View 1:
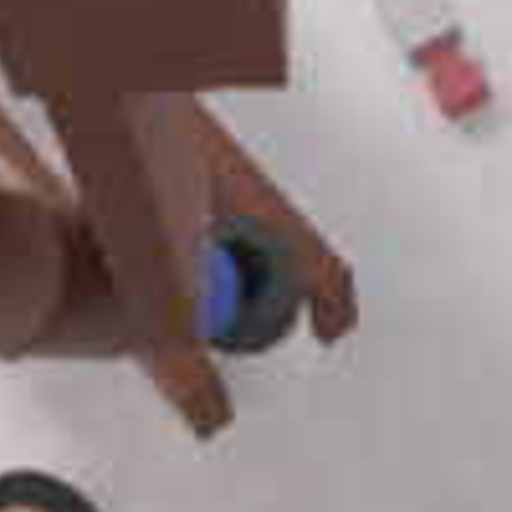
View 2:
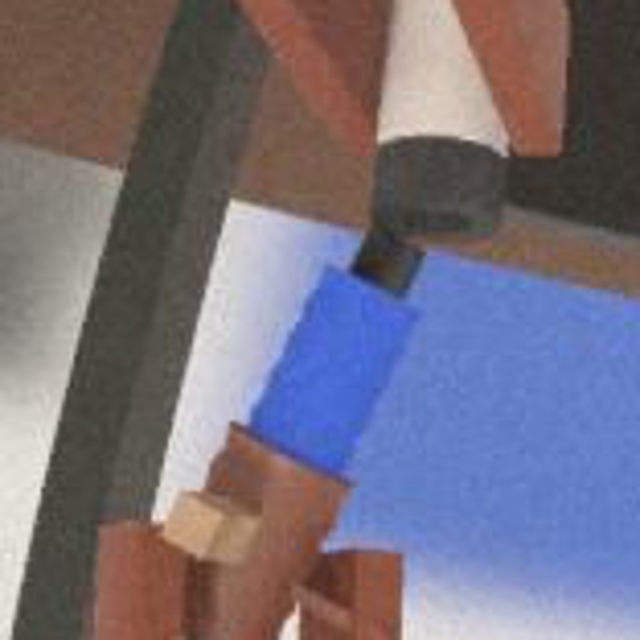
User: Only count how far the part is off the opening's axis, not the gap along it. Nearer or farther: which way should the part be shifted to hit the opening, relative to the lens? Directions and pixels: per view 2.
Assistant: Nearer

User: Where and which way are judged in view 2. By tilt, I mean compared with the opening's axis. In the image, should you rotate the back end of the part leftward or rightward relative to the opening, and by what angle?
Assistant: Rightward, 23°

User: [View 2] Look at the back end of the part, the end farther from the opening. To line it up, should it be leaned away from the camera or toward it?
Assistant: Toward it

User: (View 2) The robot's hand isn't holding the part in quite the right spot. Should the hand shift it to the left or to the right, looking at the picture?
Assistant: It should shift it to the right.

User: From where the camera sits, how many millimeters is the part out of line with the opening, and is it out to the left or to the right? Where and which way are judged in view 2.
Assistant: 3.4 mm, to the left

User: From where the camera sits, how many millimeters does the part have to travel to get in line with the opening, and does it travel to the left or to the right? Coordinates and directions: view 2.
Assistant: 3.4 mm, to the right
